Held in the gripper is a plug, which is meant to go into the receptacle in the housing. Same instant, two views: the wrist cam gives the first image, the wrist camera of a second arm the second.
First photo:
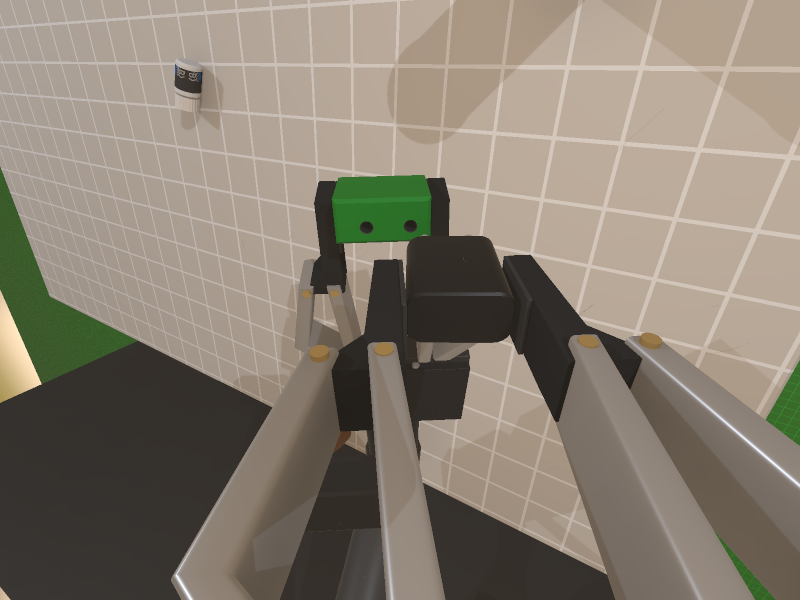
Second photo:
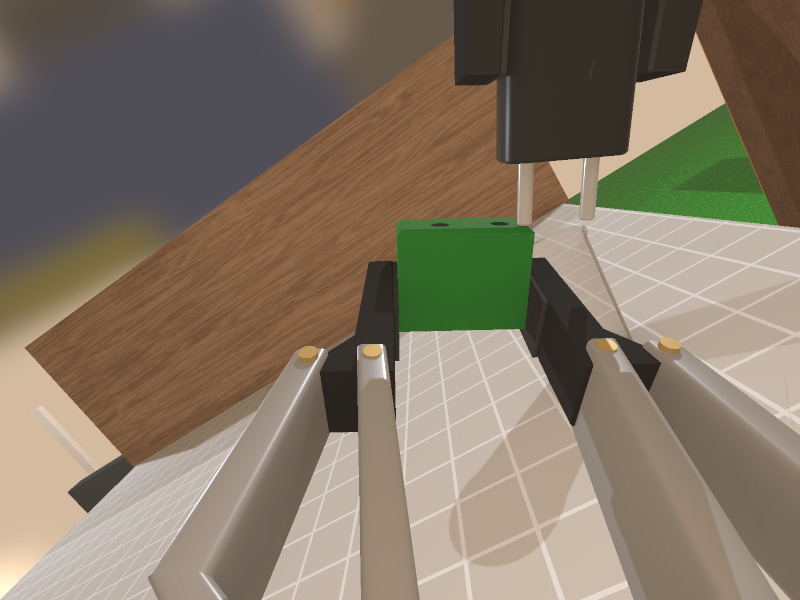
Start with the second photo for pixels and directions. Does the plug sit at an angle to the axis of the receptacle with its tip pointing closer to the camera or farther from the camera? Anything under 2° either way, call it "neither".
neither
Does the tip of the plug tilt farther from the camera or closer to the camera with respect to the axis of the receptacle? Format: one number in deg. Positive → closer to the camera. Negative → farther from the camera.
-1
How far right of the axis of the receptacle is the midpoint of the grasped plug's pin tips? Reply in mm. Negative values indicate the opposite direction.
25.7
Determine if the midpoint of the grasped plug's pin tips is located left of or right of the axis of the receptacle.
Right
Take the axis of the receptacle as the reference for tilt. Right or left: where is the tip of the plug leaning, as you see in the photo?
right
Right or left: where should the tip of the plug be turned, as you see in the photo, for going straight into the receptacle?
left
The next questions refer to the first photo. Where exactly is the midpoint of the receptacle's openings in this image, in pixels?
(388, 227)
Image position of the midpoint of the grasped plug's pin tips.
(446, 238)
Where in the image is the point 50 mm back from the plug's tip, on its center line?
(456, 299)
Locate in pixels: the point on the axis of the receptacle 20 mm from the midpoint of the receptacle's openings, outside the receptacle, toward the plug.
(389, 246)
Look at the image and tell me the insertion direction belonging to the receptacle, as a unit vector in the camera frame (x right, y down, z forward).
[-0.04, -0.54, 0.84]
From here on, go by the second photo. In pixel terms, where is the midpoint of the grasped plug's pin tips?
(555, 222)
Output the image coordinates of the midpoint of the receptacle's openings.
(469, 224)
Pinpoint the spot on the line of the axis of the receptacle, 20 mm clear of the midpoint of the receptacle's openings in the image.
(472, 157)
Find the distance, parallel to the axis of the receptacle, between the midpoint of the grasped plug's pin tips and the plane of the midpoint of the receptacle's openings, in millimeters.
1.2 mm
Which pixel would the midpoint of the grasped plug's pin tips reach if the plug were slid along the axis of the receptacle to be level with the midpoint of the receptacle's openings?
(554, 226)
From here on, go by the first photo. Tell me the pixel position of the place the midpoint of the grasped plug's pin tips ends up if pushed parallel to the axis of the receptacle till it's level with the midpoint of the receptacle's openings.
(445, 237)
